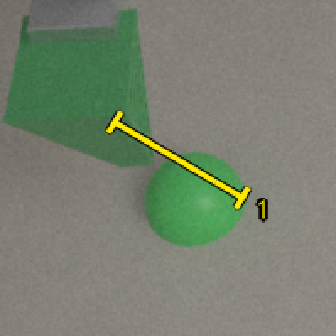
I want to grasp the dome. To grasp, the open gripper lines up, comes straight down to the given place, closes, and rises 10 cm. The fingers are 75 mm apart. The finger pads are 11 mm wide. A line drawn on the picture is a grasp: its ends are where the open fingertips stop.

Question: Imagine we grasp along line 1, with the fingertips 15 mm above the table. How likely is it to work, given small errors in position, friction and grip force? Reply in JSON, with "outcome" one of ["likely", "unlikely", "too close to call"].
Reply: {"outcome": "unlikely"}
